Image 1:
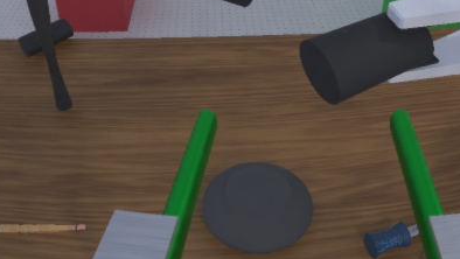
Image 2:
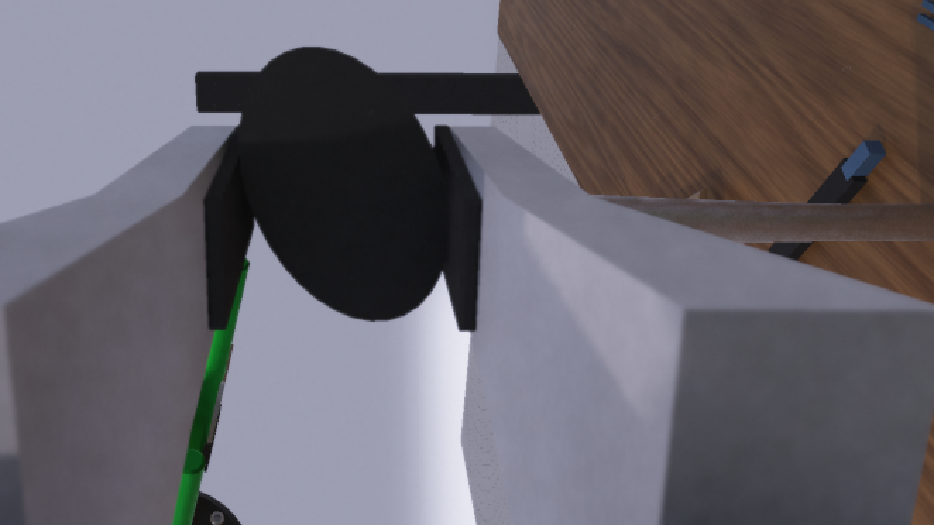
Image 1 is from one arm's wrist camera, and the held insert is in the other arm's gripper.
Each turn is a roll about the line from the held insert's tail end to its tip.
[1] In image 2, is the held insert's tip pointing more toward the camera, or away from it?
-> away
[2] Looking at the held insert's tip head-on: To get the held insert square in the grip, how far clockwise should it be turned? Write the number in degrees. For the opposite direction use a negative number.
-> -25
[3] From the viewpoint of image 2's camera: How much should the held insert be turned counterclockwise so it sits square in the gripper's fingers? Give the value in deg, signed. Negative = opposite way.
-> -25
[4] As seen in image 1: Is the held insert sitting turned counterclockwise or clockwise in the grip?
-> clockwise
